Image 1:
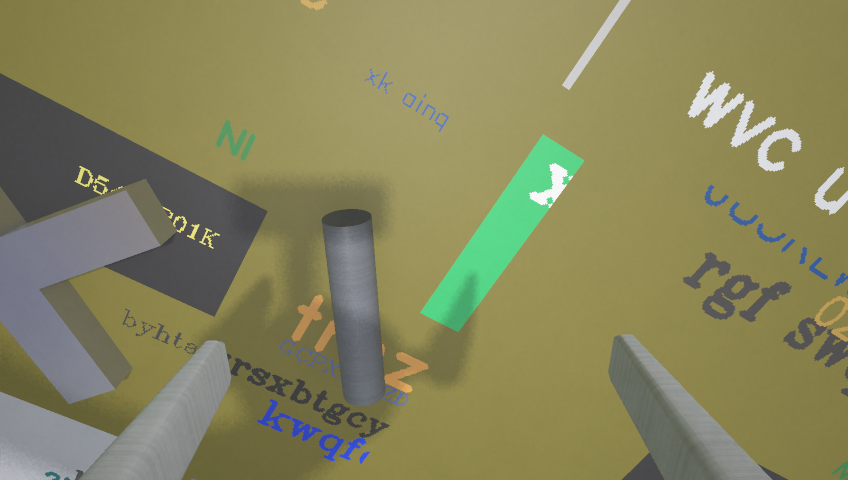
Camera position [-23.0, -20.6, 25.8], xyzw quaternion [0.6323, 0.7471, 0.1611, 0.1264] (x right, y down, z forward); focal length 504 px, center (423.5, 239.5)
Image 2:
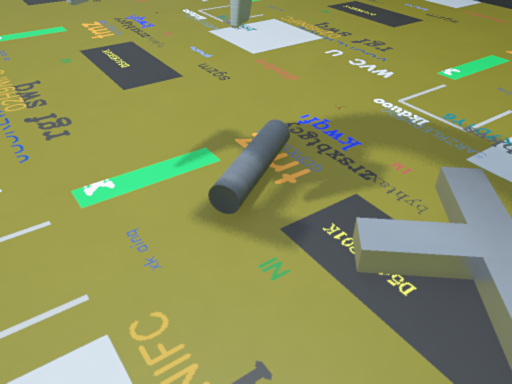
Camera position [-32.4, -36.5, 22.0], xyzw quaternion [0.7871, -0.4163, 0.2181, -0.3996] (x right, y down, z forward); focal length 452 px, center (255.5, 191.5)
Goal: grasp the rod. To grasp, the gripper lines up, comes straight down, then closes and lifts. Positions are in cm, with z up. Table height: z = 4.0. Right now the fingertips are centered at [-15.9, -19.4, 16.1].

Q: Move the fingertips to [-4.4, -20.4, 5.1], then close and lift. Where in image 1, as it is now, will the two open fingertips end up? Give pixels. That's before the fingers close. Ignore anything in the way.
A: [275, 406] and [448, 403]

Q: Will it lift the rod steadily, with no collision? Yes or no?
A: No
